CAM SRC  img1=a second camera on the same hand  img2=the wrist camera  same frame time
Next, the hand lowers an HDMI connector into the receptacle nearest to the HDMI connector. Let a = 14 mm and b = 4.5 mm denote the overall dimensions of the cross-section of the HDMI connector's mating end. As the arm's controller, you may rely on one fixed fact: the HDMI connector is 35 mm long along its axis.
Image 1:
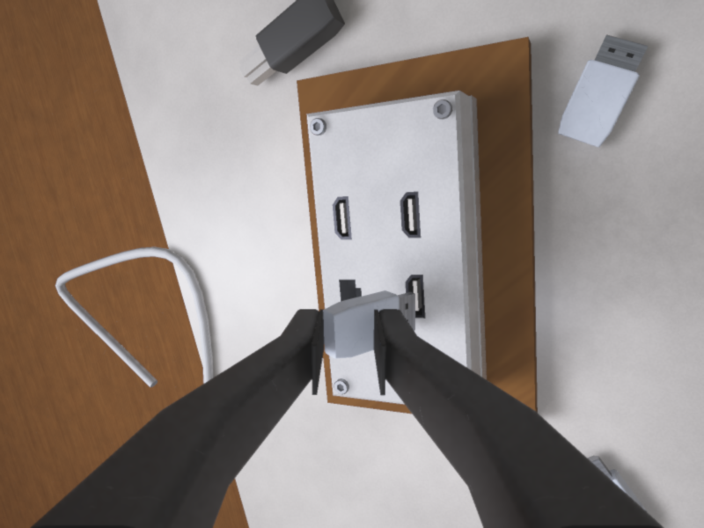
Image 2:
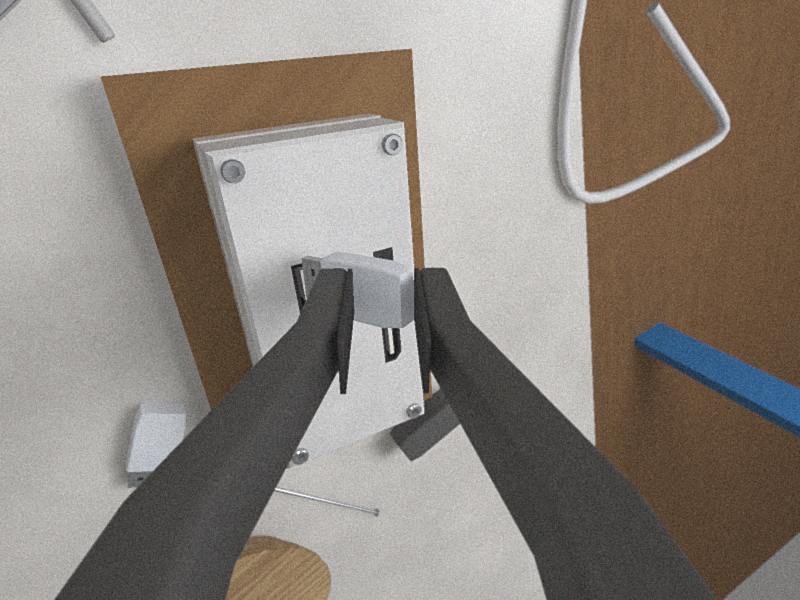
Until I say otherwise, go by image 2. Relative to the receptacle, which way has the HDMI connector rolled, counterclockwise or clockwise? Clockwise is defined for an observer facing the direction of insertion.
Clockwise
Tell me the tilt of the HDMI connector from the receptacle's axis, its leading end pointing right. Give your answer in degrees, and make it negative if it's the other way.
-31
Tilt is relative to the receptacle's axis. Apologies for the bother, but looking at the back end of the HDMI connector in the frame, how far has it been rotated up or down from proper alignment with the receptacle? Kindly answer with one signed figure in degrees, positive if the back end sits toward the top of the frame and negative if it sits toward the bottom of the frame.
+3°
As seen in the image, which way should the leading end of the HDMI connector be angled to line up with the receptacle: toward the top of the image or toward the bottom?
top
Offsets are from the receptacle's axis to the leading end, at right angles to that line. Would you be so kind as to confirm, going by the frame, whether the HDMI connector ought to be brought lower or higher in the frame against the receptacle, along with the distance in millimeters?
Lower, 4.5 mm
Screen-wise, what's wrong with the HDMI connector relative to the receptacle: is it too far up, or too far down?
It's too far up on the screen.
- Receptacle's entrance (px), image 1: (415, 296)
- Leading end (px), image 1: (411, 310)
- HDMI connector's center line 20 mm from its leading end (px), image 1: (367, 323)
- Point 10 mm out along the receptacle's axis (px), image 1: (406, 303)
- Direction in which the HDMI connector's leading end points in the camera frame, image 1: [0.82, -0.17, 0.54]
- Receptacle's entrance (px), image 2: (306, 287)
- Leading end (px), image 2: (308, 277)
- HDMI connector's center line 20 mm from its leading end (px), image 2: (361, 288)
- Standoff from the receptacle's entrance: 3.2 mm
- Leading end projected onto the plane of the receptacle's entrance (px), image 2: (305, 274)
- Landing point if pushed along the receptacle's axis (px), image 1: (414, 307)
